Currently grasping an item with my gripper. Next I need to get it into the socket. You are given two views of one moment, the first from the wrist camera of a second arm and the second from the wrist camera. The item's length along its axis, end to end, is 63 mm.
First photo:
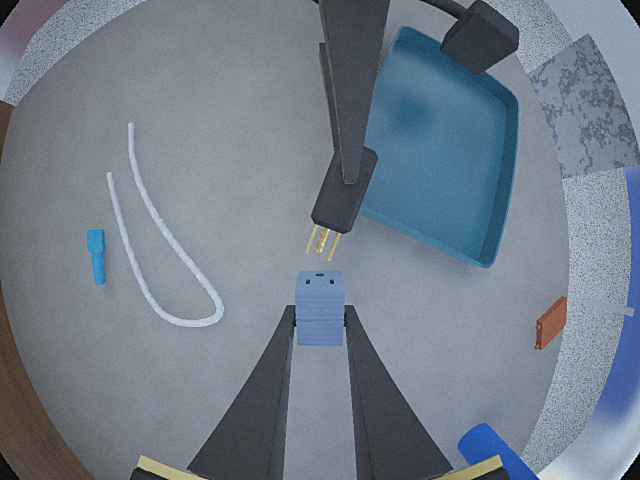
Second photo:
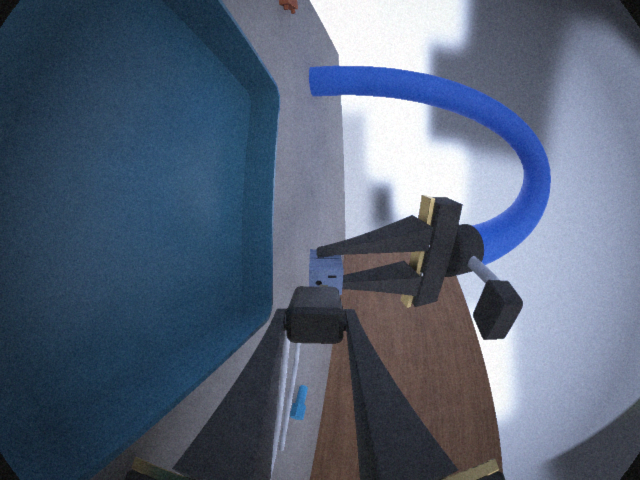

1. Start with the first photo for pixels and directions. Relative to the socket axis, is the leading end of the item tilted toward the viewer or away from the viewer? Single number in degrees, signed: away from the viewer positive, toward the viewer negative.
-1
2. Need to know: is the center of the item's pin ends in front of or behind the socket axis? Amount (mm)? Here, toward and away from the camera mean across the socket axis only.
7 mm behind
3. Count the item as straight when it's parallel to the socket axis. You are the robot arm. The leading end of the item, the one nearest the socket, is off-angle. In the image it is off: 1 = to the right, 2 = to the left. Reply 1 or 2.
2
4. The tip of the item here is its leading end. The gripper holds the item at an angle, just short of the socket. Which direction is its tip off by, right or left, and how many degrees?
Left, 20 degrees
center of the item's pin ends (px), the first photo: (317, 254)
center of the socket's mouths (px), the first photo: (320, 278)
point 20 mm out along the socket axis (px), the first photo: (320, 243)
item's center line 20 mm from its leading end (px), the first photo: (329, 221)
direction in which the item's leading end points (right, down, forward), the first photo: [-0.35, 0.92, 0.16]
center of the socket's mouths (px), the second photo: (325, 283)
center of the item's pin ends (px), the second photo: (317, 293)
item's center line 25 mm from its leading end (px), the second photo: (316, 304)
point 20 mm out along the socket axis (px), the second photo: (326, 298)
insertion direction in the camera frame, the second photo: [-0.01, -0.42, 0.91]
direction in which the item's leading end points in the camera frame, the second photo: [0.01, -0.08, 1.00]
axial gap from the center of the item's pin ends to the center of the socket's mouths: 12 mm
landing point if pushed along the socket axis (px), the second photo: (317, 284)
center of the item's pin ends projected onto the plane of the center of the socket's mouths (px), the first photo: (317, 274)
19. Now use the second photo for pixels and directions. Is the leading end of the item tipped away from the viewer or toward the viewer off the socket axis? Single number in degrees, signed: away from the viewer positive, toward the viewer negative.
+20
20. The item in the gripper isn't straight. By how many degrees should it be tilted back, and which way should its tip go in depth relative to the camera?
20°, tip toward the camera
